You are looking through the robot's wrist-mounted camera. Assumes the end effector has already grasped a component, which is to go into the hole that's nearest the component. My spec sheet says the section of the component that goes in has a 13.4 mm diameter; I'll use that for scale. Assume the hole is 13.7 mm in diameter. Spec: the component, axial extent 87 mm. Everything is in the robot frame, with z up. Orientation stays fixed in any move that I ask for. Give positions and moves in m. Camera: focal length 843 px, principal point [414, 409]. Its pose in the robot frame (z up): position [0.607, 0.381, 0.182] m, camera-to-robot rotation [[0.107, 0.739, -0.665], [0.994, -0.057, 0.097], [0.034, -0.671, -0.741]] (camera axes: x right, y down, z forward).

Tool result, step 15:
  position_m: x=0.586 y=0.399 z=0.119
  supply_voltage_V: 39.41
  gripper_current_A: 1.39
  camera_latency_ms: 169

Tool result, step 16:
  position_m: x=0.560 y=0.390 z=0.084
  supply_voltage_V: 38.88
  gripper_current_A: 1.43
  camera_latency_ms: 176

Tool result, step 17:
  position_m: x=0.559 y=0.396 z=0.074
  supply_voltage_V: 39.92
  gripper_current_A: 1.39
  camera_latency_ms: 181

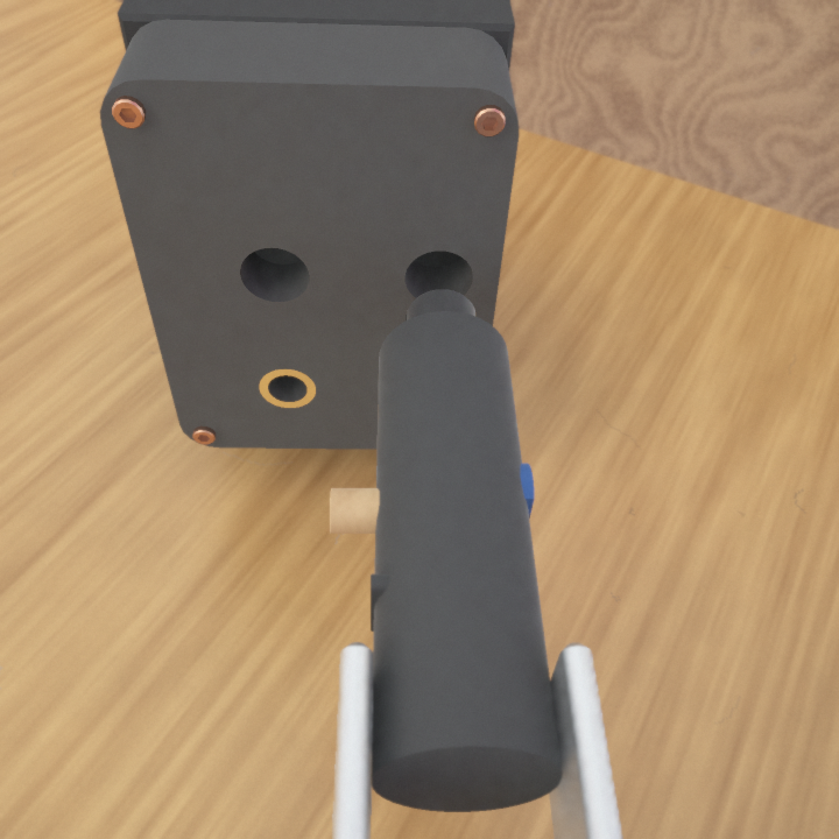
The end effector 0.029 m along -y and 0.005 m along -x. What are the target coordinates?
x=0.554 y=0.367 z=0.074

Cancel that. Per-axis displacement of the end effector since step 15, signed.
x=-0.027 y=-0.003 z=-0.045

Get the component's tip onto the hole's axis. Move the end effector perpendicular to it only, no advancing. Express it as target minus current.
x=0.000 y=0.000 z=0.000
